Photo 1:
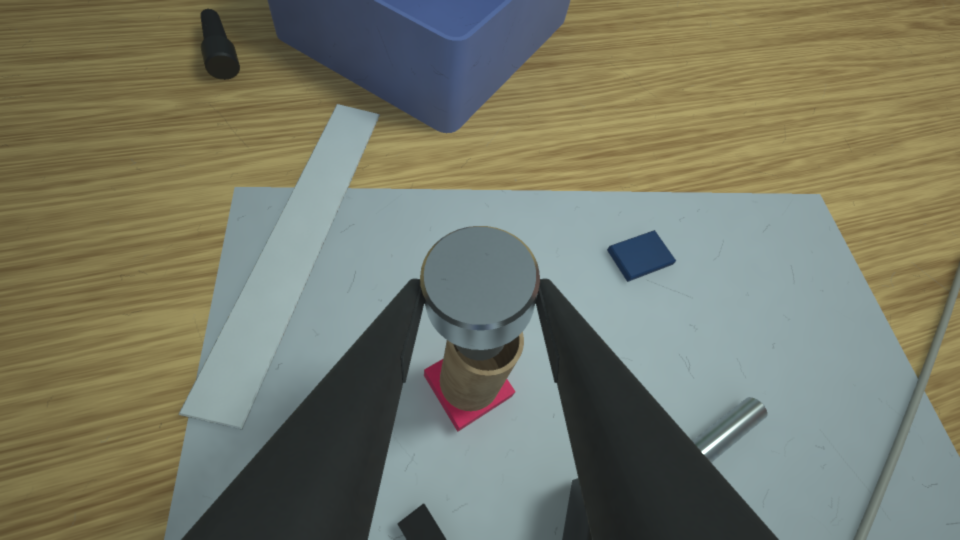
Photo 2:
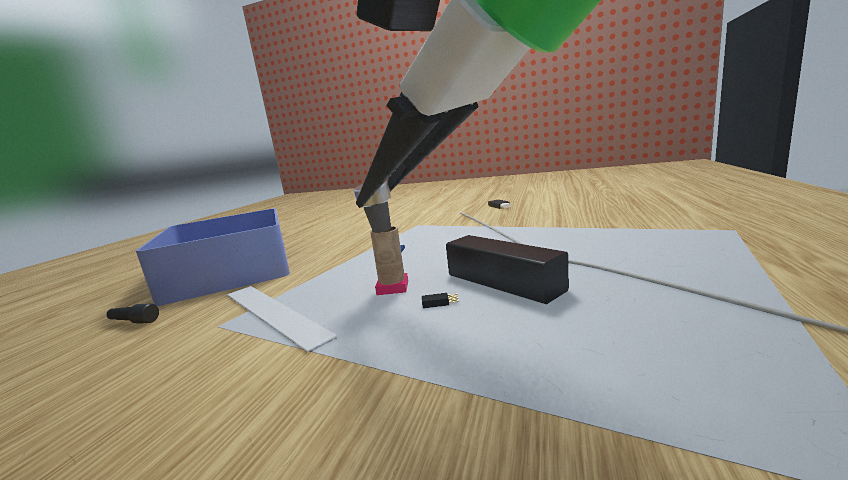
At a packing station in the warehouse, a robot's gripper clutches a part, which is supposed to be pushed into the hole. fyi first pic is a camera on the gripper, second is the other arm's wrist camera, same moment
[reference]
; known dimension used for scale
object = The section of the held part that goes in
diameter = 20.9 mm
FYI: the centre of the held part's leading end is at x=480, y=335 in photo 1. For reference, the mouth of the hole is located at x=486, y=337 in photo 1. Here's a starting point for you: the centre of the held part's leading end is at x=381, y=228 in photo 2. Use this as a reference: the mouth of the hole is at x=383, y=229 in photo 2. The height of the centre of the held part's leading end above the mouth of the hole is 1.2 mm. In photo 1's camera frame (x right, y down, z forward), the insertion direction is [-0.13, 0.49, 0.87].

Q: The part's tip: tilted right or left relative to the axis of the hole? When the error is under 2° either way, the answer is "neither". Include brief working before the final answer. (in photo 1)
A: Tip at x=480, y=335
30 mm back along its center line: x=480, y=291
If it were straight, that would be at x=494, y=292
The difference has a component of 14.3 px left
At about 3.85 px/mm, that's 14.3 / 3.85 = 3.7 mm
Its back end leans asin(3.7 / 30) = 7° that way, so its tip points right
So: Right
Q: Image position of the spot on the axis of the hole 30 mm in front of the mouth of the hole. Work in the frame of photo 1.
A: x=502, y=296
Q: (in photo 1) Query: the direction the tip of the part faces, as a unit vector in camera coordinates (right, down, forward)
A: [0.00, 0.50, 0.87]
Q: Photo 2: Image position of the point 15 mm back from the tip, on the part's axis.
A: x=377, y=212
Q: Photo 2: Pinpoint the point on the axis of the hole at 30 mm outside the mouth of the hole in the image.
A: x=378, y=195
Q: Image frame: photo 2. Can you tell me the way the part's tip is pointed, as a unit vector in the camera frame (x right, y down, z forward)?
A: [0.20, 0.91, 0.36]
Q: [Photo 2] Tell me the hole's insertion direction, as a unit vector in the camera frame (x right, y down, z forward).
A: [0.12, 0.96, 0.27]
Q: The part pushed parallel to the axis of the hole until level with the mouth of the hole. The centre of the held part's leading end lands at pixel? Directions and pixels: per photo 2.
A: x=382, y=230
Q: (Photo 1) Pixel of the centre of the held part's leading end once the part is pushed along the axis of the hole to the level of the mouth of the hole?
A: x=479, y=336
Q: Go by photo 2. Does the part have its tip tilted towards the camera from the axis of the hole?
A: No
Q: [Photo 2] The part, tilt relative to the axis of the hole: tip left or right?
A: Right
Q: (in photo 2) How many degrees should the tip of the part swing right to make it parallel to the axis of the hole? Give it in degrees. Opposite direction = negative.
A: -5
